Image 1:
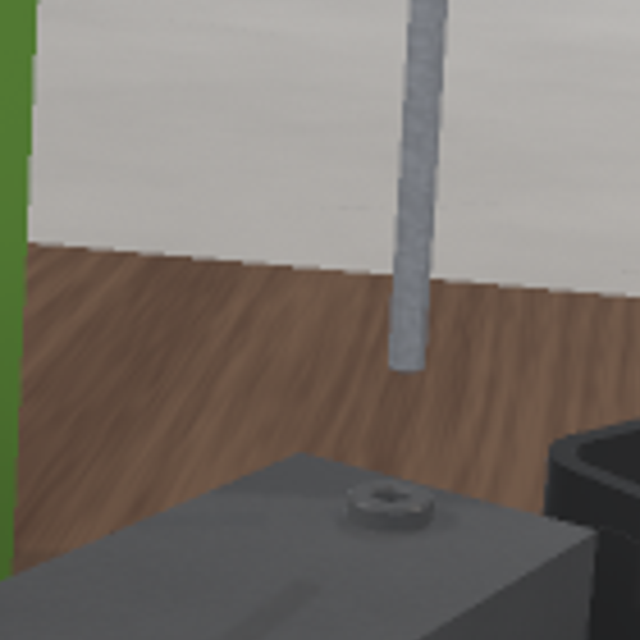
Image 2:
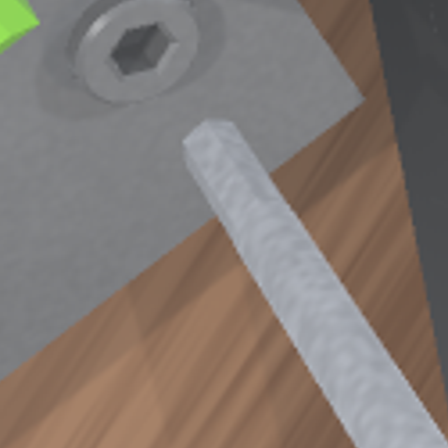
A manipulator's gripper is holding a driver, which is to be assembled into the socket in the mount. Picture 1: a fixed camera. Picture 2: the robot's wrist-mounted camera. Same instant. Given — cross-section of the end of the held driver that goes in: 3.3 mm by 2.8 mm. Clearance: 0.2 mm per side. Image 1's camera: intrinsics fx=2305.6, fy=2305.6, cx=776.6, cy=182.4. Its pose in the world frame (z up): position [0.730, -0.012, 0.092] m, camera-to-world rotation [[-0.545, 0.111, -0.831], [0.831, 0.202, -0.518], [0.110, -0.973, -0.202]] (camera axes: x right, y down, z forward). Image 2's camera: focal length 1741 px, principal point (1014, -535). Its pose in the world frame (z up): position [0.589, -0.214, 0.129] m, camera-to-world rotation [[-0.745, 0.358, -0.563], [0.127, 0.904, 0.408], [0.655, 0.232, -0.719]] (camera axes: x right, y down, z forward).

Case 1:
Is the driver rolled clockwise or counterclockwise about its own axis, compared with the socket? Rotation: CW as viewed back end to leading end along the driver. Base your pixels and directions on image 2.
Clockwise

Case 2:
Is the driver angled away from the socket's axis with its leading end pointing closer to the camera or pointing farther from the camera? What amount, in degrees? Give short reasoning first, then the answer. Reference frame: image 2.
If it were straight, the driver would be seen about 37° from end-on
It's seen about 36° from end-on
Its back end leans 37 - 36 = 1° closer to the camera, so its leading end points farther from the camera
=> 1° farther
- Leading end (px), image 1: (406, 368)
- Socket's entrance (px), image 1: (391, 493)
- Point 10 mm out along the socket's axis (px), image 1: (400, 386)
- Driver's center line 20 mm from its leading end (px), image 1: (419, 146)
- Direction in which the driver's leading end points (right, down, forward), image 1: [-0.09, 0.98, 0.19]
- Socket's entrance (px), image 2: (142, 52)
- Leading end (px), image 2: (207, 141)
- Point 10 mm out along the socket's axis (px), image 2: (190, 130)
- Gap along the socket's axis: 11.6 mm
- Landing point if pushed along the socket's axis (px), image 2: (150, 50)
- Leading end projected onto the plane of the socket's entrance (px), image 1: (396, 492)

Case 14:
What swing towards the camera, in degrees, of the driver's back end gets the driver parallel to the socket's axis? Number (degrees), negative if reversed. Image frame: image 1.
1

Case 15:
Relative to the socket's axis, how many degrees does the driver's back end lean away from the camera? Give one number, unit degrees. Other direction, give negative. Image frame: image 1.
1
